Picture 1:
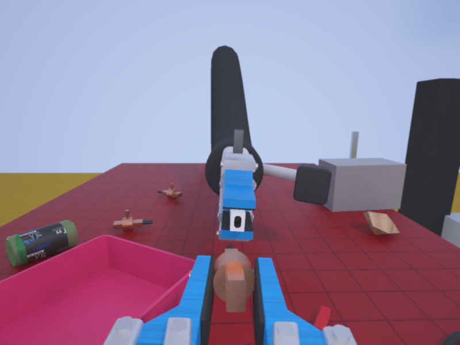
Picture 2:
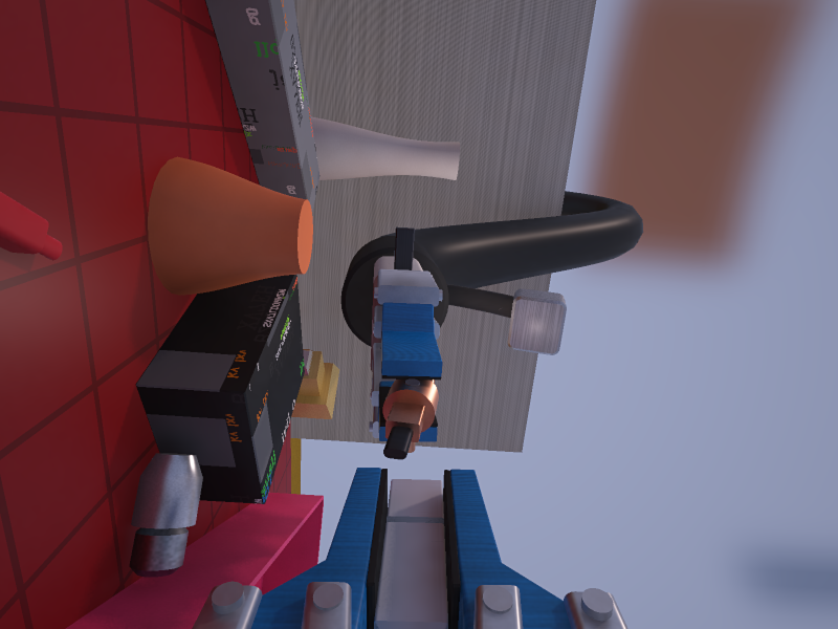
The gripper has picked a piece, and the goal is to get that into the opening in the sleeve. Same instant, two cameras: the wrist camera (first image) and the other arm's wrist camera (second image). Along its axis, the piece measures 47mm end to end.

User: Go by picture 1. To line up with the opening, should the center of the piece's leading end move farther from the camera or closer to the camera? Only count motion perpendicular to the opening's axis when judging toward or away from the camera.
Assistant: Closer
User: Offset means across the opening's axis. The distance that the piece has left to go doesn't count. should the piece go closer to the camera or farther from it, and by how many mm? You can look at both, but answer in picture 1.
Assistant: closer to the camera, 6.3 mm
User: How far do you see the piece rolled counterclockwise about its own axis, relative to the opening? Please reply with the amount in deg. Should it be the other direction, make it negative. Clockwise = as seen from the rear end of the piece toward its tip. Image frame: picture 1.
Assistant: 2
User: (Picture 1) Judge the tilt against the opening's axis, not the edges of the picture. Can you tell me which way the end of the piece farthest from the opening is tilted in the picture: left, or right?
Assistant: Right
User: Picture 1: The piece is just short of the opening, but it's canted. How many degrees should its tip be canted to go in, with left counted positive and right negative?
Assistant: -3°
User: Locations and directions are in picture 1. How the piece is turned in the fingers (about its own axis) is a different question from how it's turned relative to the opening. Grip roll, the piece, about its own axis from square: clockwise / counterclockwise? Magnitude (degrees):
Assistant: 0°
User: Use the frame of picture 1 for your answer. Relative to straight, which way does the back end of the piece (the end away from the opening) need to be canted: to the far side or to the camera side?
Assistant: Far side
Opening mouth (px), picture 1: (237, 221)
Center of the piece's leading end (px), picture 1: (230, 250)
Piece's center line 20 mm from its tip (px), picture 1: (232, 265)
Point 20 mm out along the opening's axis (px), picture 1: (238, 235)
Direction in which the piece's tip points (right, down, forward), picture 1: [-0.05, -0.08, 1.00]
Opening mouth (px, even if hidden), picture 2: (416, 495)
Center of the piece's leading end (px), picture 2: (394, 454)
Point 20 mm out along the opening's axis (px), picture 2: (418, 449)
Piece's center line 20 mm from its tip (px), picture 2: (406, 418)
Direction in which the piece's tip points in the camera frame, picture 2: [-0.14, 0.32, -0.94]
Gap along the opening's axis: 24.4 mm
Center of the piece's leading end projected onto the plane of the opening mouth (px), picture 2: (388, 509)
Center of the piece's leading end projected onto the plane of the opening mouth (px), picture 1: (230, 231)
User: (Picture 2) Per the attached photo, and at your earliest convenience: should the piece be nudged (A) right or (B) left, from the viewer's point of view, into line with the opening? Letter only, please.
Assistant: A
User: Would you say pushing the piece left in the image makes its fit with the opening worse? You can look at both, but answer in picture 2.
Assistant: Yes
